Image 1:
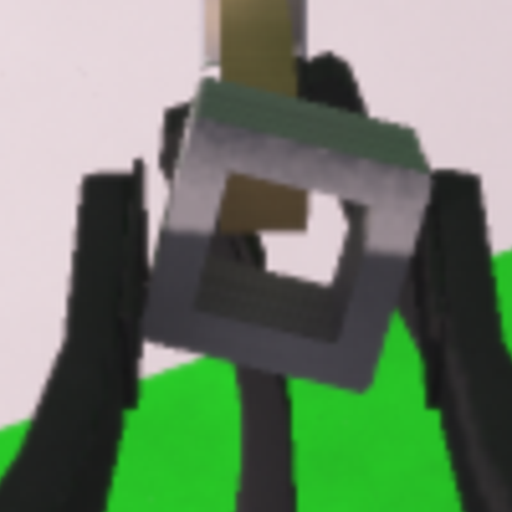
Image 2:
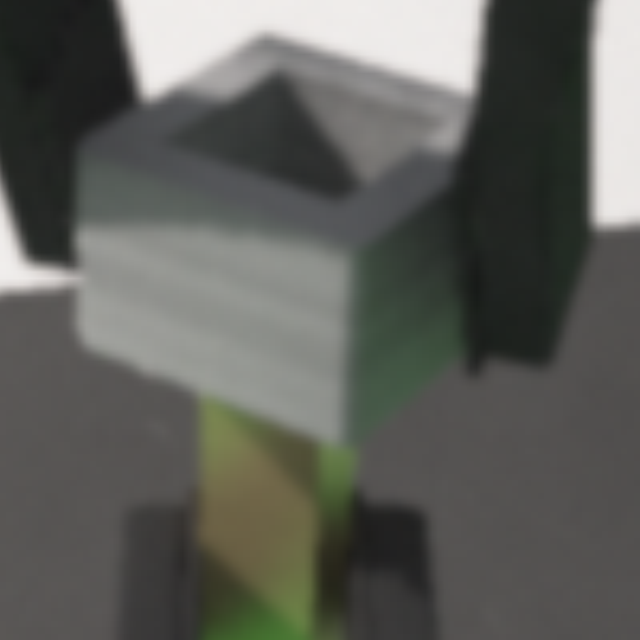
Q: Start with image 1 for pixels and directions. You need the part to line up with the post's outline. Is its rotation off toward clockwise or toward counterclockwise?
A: It's off toward clockwise.

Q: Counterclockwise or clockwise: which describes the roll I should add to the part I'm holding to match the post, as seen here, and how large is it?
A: Counterclockwise, 14.6°.

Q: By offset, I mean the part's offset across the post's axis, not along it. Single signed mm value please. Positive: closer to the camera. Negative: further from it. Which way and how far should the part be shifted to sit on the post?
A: 1.3

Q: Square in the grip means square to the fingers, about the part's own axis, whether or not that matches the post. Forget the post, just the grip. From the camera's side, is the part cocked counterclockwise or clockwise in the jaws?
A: clockwise

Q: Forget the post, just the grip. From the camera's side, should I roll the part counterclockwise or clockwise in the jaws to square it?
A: counterclockwise

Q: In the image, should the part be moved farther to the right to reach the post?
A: No

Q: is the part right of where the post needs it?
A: yes
